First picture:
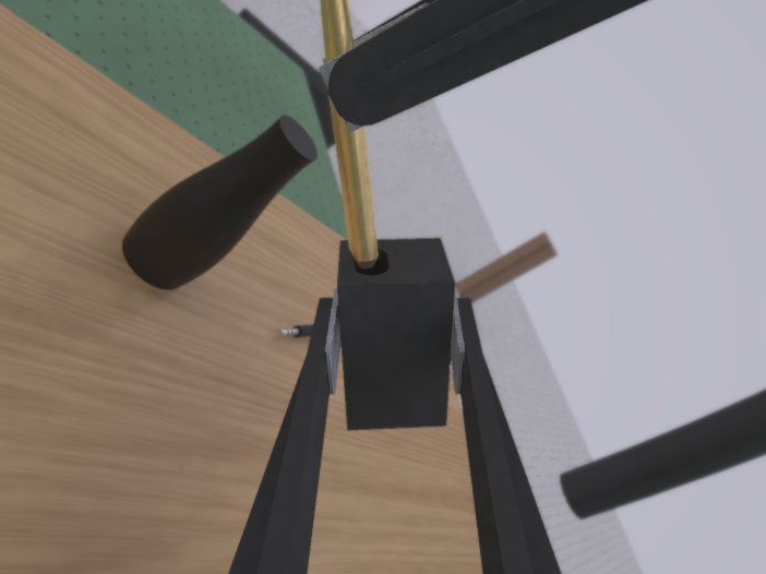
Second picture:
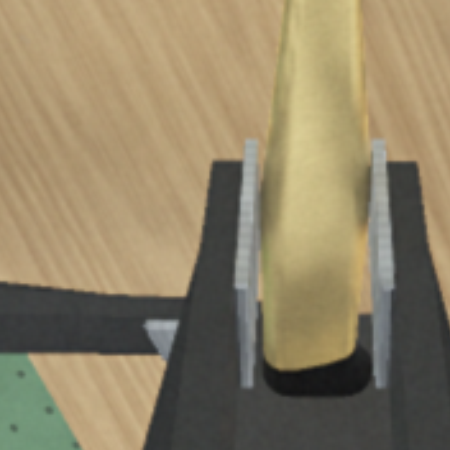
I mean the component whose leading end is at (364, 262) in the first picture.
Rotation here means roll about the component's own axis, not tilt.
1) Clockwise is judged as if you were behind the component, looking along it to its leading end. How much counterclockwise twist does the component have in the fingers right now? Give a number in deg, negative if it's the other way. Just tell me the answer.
13
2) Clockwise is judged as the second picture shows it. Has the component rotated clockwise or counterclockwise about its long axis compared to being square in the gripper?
Counterclockwise
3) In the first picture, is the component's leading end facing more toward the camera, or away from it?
Away
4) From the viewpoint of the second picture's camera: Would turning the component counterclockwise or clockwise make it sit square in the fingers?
Clockwise
